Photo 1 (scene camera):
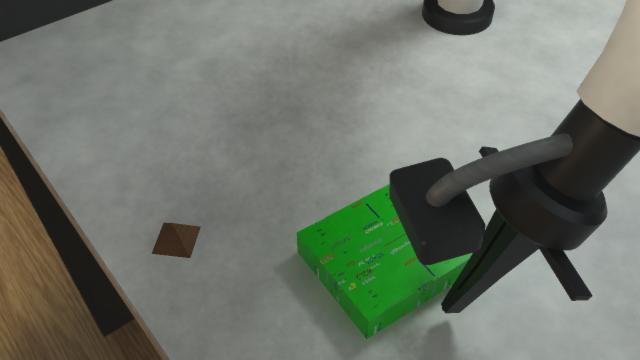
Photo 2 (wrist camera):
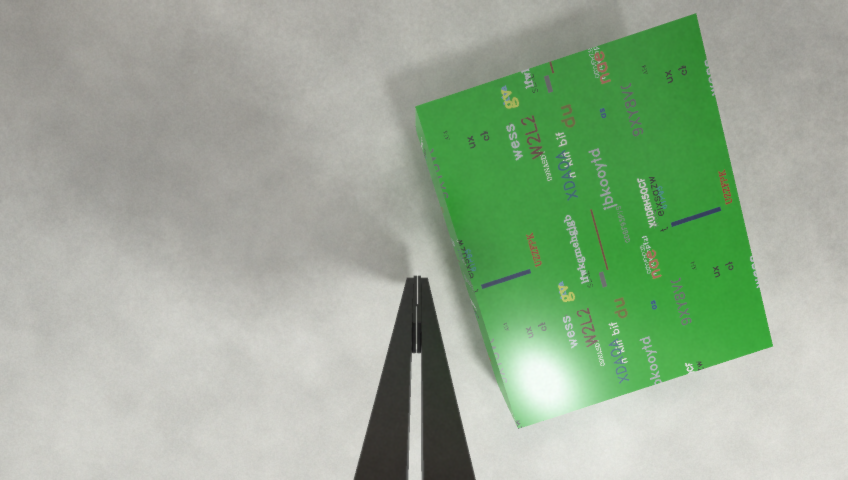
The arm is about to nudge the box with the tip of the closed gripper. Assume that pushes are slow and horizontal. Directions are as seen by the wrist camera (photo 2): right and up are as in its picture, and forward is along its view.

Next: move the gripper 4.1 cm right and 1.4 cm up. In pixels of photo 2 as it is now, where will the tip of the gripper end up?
(515, 255)

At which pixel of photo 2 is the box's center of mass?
(581, 230)

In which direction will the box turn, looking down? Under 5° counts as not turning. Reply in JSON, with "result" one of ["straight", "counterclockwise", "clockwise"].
{"result": "straight"}
